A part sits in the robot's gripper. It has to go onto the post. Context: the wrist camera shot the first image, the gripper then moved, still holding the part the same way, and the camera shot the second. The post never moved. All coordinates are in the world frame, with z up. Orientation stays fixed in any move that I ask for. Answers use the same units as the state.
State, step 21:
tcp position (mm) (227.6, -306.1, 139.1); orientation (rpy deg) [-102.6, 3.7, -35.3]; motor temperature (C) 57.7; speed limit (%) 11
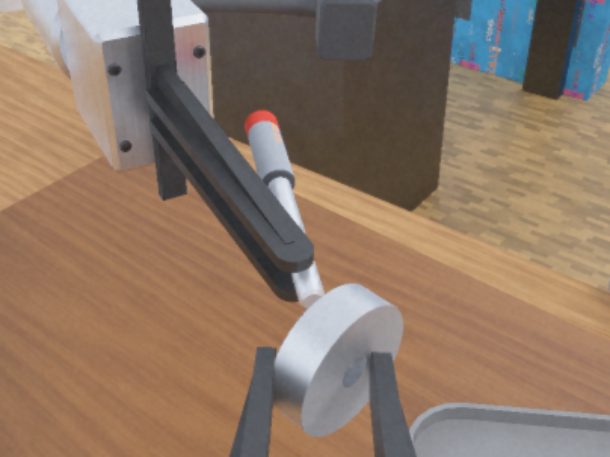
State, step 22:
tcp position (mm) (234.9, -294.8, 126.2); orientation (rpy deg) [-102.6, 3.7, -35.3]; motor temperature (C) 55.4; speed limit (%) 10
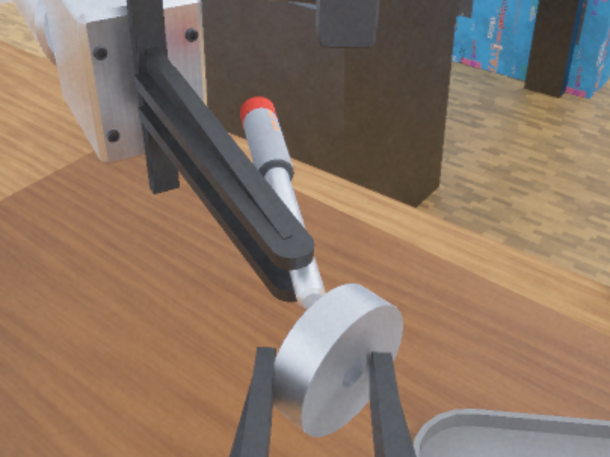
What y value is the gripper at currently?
-294.8
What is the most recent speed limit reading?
10%
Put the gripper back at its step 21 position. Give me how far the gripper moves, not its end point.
(-7.3, -11.3, 12.9)
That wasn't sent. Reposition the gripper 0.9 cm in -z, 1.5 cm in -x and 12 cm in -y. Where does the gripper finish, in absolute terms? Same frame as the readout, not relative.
(219.9, -414.8, 117.2)
